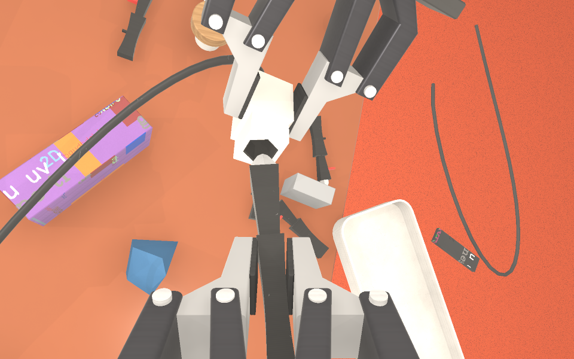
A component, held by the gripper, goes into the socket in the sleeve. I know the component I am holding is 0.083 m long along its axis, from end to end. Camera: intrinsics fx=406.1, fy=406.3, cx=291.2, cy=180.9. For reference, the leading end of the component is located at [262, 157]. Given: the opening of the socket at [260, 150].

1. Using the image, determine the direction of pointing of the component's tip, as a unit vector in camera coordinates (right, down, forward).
[-0.11, -0.81, 0.58]
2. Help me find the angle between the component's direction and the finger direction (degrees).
28°
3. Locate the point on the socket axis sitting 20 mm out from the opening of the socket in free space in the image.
[258, 192]
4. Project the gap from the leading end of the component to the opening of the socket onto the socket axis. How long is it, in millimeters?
2.0 mm
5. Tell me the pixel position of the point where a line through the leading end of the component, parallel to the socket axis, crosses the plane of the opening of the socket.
[262, 153]
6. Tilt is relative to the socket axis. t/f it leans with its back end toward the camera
false
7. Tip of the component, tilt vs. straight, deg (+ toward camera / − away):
4°
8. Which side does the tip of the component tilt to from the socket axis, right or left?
left
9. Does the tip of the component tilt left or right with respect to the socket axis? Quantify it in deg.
left, 6°
